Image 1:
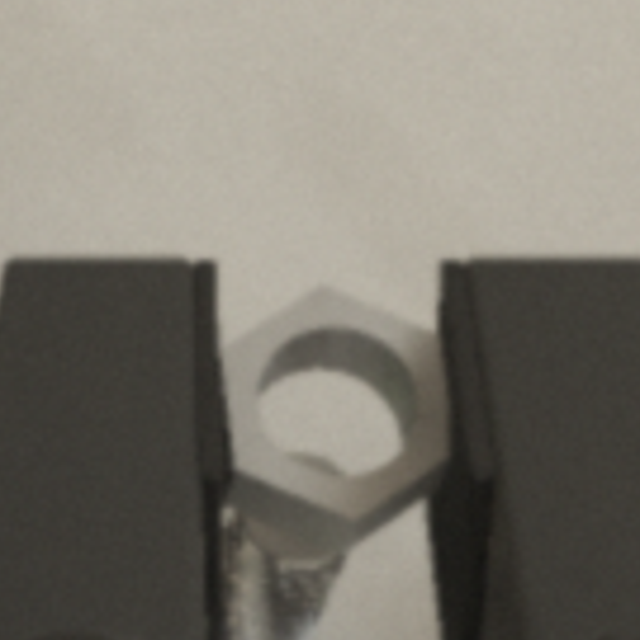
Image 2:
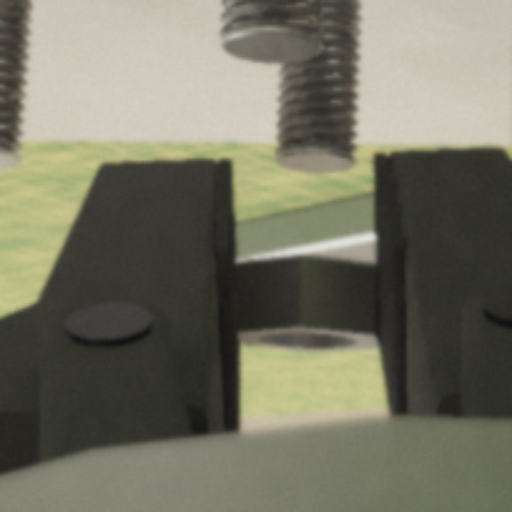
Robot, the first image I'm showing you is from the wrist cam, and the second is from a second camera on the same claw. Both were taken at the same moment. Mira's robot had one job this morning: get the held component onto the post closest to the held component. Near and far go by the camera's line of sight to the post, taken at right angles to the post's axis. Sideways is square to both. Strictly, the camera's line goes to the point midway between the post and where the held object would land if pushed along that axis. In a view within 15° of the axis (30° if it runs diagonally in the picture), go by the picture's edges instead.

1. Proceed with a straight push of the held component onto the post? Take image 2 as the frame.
Yes. It's lined up and straight, so guide it straight on.
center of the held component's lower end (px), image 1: (322, 442)
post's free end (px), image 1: (299, 507)
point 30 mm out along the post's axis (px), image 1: (398, 244)
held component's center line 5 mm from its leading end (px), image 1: (337, 401)
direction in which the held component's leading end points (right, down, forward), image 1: [-0.08, 0.36, 0.93]
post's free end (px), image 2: (315, 163)
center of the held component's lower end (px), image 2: (310, 268)
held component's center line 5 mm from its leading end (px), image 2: (307, 339)
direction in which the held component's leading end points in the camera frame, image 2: [0.03, -0.97, 0.23]
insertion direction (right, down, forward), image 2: [0.04, -0.97, 0.23]
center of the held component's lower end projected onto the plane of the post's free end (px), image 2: (314, 165)
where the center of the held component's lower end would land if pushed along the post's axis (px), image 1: (301, 498)
